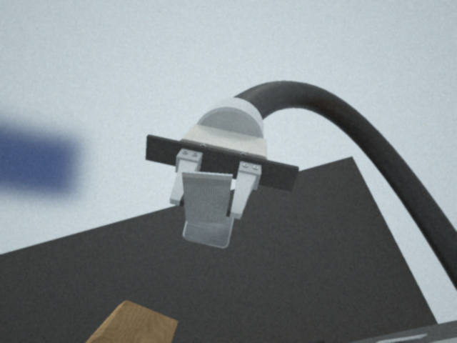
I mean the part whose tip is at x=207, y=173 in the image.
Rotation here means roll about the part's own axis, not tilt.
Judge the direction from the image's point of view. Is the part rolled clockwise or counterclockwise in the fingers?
counterclockwise
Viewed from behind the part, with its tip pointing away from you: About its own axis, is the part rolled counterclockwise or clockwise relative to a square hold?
clockwise
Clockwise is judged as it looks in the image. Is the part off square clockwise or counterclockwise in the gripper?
counterclockwise
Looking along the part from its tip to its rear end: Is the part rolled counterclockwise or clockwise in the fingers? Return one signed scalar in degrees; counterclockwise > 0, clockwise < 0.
8
